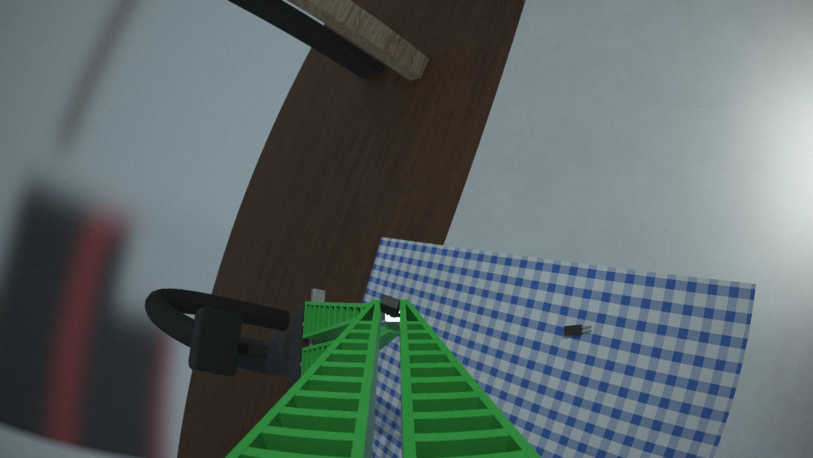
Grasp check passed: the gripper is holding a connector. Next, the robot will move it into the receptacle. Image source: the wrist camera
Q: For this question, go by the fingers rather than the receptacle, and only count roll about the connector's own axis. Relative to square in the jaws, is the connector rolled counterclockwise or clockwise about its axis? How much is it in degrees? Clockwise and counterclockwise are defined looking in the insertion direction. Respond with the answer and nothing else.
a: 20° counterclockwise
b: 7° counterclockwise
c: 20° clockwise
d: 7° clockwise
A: c
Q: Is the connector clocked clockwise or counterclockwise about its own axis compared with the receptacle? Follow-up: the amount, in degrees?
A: 20° clockwise
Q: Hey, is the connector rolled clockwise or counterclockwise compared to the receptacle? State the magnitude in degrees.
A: 20° clockwise
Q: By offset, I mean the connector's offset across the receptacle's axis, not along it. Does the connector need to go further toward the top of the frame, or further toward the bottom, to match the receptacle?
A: Further toward the top
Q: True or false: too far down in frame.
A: True
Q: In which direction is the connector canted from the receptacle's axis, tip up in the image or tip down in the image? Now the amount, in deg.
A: 1° down
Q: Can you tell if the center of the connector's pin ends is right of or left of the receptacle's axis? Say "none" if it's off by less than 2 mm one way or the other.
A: left
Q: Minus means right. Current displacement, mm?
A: 3 mm
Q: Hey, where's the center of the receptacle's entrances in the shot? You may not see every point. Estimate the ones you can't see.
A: (395, 315)
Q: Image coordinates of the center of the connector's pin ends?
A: (390, 315)
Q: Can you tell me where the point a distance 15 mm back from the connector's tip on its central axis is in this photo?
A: (390, 307)
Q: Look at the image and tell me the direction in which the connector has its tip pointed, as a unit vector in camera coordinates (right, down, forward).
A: [-0.03, 0.47, 0.88]
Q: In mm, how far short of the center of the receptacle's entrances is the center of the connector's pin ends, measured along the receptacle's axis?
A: Can't tell exactly when looking along the axis: about 8 to 29 mm. A side view would help.
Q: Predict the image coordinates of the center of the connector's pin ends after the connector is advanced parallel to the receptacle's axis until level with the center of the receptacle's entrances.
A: (390, 320)
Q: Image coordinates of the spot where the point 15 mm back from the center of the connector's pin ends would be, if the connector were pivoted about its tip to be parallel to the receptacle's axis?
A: (391, 308)
